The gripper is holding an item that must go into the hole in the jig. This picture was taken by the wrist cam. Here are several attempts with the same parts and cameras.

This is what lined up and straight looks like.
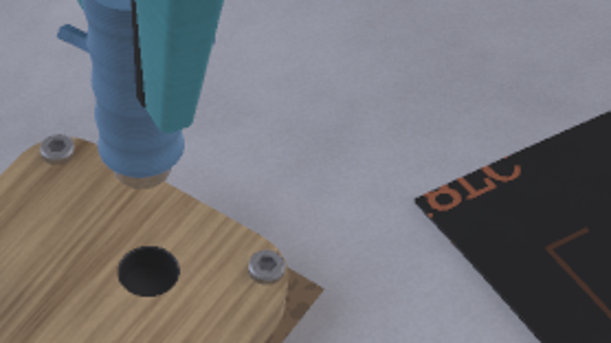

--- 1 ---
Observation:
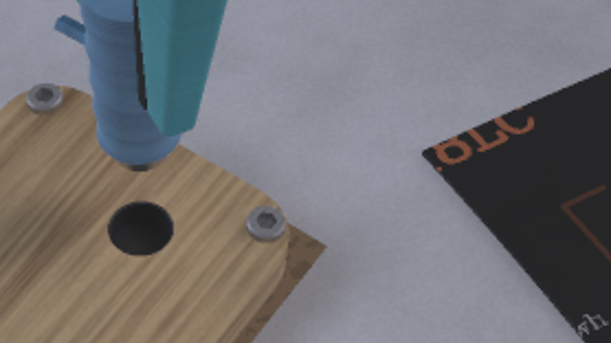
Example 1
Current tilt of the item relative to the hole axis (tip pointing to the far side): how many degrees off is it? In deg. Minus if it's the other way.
4
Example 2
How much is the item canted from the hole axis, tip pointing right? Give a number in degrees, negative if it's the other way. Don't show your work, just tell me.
0
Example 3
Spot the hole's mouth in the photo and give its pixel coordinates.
[140, 228]

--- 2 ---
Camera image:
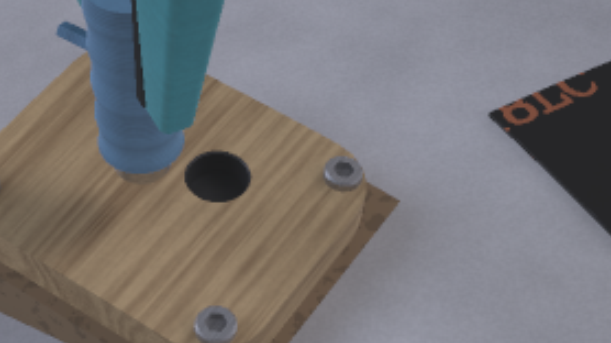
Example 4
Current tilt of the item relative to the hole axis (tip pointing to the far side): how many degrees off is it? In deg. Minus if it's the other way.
1
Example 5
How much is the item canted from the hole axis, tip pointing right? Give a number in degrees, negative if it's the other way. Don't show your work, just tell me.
0
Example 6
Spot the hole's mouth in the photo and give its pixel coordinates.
[217, 176]

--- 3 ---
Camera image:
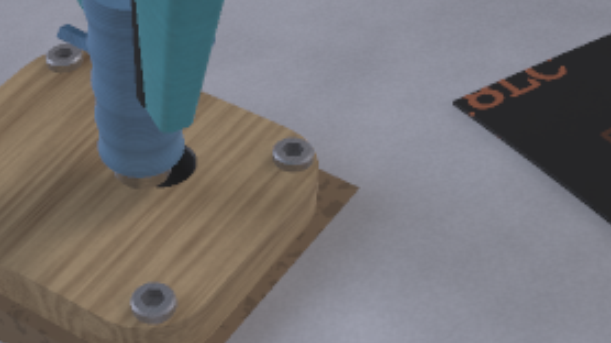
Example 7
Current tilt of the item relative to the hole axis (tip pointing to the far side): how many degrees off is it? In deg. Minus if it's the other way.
7
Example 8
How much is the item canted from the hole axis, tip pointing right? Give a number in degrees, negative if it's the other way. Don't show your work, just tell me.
-2
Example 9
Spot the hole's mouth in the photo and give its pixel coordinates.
[162, 163]
